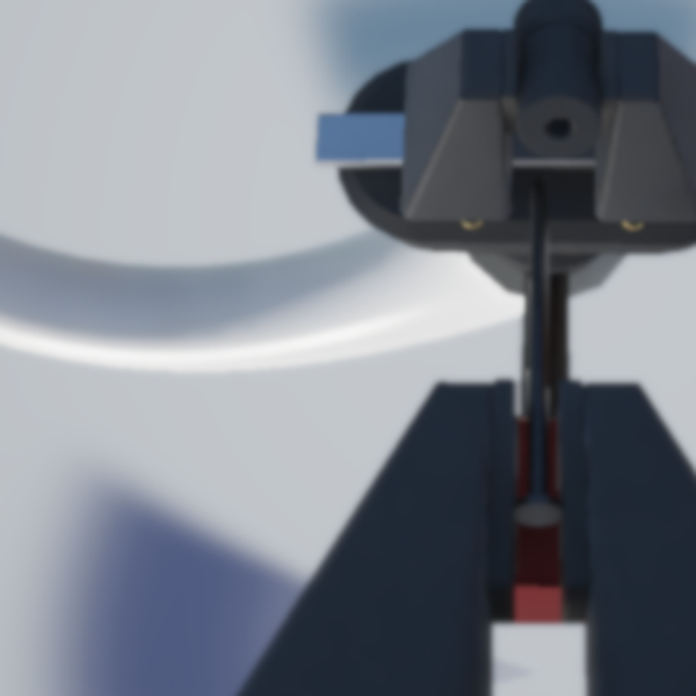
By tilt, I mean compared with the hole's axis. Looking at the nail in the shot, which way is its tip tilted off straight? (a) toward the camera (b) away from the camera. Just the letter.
b

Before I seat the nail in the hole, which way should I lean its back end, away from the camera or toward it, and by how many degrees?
Away from the camera, by 4 degrees.

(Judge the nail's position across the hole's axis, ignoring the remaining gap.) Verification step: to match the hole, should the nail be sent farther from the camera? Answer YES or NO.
NO

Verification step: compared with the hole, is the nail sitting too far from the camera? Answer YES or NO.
YES

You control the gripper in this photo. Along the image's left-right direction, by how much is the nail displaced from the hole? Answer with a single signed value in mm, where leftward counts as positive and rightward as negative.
+2.9 mm
